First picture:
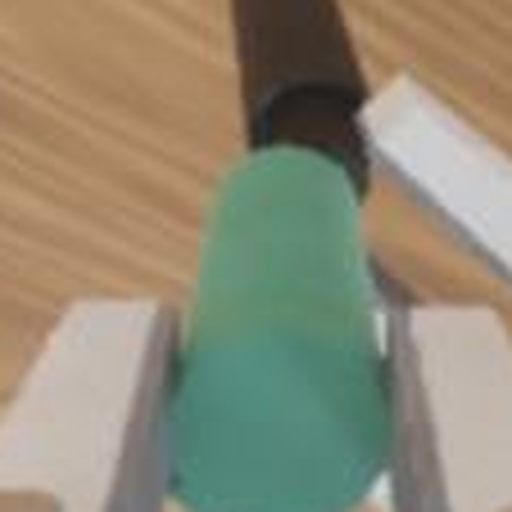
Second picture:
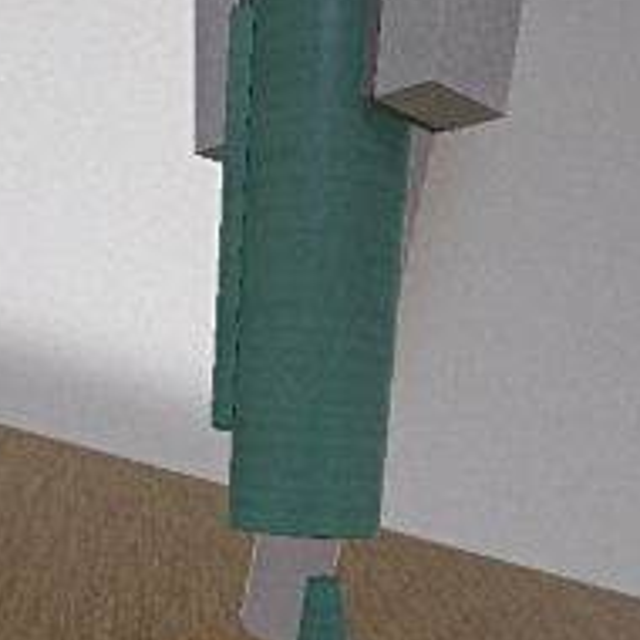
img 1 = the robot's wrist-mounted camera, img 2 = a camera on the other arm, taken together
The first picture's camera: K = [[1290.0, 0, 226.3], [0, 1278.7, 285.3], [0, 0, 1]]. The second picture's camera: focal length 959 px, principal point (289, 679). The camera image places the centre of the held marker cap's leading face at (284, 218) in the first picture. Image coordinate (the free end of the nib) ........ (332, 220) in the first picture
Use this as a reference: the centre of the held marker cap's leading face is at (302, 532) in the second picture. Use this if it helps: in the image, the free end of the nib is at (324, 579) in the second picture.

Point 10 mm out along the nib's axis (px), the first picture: (341, 259)
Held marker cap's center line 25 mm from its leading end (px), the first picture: (282, 296)
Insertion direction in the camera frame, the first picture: [-0.03, -0.51, 0.86]
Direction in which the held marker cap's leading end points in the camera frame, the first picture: [0.05, -0.37, 0.93]
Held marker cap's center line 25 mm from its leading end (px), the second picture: (318, 309)
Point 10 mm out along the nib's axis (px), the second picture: (326, 492)
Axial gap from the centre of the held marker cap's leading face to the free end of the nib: 4.0 mm
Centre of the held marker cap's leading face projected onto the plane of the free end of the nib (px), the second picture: (302, 565)
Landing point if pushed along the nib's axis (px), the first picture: (281, 203)
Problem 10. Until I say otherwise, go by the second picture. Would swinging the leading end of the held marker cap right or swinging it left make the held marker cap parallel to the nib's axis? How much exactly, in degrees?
3 deg right
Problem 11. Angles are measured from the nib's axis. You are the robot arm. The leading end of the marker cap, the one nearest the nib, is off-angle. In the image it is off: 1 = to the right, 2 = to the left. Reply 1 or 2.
2
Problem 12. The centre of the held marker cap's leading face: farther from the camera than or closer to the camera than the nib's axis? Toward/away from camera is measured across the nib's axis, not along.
Farther
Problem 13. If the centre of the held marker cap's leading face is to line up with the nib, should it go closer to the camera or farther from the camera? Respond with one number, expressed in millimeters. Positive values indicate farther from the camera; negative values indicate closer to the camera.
-6.3
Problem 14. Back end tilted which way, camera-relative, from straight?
Away from the camera.
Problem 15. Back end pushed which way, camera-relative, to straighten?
Toward the camera.
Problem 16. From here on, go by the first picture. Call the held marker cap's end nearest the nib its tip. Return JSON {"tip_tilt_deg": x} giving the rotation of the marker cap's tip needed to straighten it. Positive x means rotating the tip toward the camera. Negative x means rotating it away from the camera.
{"tip_tilt_deg": 9}
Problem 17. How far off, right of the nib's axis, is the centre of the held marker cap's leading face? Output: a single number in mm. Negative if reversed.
-5.7
